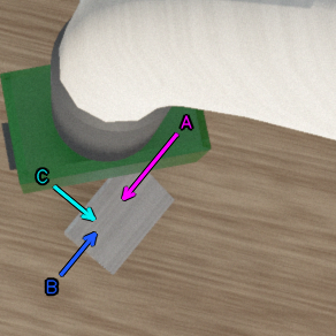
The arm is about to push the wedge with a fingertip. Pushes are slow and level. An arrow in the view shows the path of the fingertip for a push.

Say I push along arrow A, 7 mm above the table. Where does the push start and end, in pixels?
From [176, 134] to [124, 198]

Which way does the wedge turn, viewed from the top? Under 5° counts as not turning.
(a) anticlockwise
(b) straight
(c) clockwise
b
